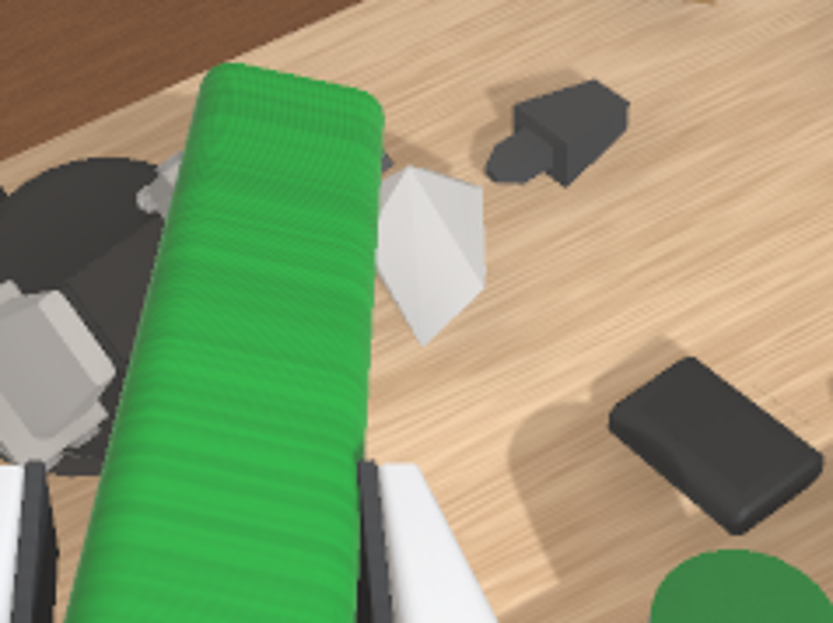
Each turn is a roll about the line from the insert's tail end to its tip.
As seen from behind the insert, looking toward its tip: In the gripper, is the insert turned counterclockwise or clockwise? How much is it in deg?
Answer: clockwise, 10°
